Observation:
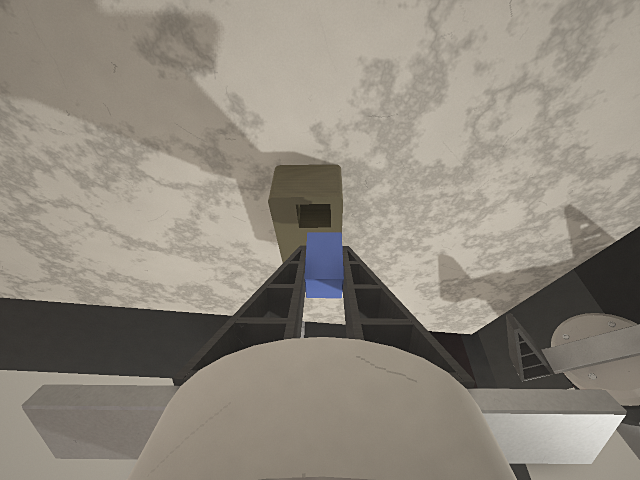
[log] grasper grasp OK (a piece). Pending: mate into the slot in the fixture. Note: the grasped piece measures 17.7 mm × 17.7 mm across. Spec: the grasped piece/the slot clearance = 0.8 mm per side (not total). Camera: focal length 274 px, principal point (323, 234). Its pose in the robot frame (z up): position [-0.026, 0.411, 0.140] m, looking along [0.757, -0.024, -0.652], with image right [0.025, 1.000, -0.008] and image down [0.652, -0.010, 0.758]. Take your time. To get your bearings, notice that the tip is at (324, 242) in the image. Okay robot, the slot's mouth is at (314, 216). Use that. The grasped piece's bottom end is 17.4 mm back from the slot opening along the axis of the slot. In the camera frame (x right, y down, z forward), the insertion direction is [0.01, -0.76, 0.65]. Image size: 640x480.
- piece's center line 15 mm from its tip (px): (324, 265)
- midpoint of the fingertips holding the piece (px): (324, 256)
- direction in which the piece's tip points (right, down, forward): [0.01, -0.76, 0.65]
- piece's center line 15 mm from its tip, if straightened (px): (324, 265)
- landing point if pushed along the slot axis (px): (324, 219)
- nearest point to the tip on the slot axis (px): (313, 239)
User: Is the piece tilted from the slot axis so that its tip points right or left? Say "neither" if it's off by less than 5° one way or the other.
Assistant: neither
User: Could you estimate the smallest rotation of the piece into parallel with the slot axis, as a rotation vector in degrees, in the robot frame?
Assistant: [0, 0, 0]
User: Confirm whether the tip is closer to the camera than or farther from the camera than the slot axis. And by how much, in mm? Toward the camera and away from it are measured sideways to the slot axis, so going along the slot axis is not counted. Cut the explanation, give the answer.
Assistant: 2.1 mm farther
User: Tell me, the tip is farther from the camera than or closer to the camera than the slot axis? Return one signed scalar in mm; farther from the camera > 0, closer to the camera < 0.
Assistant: 2.1
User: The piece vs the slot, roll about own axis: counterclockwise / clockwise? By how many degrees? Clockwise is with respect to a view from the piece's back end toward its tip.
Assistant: 2° clockwise
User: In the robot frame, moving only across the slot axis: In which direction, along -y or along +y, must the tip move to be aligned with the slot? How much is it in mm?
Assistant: 6.0 mm -y
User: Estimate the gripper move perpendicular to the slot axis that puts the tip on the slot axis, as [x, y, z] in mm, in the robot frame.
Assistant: [-2.4, -6.0, 0.0]
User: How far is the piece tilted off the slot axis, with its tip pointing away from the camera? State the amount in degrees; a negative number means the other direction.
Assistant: 0
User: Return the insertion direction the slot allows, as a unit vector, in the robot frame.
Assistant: [0.00, 0.00, -1.00]
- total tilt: 0°
